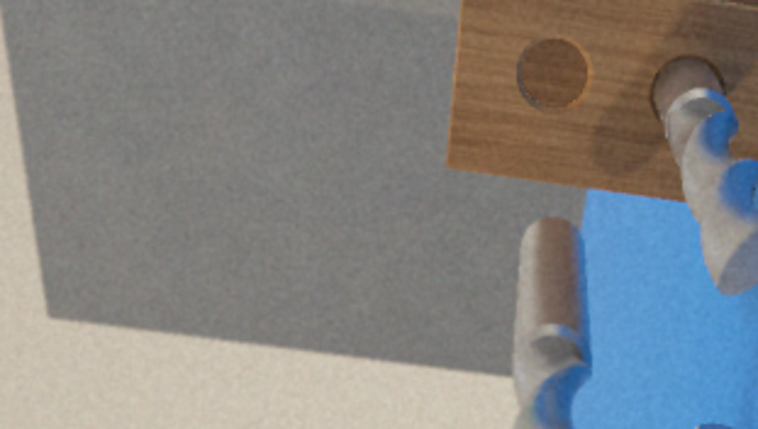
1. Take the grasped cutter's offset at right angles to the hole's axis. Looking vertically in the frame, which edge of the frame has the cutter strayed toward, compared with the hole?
The bottom edge
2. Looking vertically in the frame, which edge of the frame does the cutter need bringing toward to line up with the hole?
The top edge
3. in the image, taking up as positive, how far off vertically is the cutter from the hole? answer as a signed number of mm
-26.8 mm
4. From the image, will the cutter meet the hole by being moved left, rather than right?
No
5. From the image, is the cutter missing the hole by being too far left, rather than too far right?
Yes
